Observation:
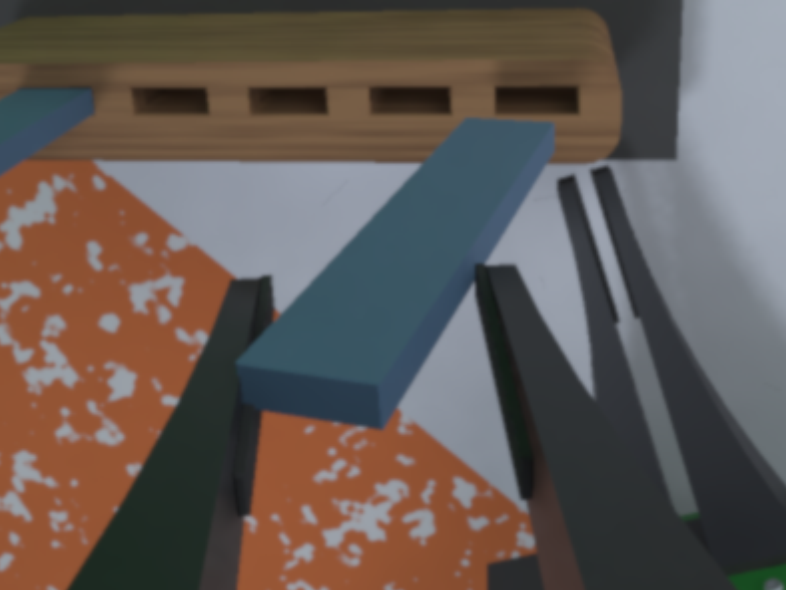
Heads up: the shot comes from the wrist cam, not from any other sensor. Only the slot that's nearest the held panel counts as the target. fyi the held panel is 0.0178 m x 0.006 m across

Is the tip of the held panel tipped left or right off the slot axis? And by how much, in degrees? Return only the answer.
Right, 10.7 deg
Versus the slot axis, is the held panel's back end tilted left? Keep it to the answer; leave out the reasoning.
Yes
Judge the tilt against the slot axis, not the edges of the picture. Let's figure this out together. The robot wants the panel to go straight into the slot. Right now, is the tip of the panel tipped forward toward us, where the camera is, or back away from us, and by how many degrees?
Forward toward us, 1.8 degrees.
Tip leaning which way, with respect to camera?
Toward the camera.
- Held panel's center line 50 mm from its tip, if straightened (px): (496, 230)
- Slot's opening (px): (536, 101)
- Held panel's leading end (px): (510, 133)
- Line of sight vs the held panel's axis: 22.2 deg
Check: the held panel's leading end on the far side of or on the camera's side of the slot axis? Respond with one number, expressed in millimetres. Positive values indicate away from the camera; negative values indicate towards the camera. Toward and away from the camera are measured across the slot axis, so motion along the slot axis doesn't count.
1
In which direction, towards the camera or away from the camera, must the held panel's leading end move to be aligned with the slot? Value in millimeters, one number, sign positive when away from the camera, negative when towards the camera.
-1
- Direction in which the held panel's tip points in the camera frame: [0.33, -0.30, 0.89]
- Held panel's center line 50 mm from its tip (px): (435, 230)
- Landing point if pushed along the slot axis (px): (514, 103)
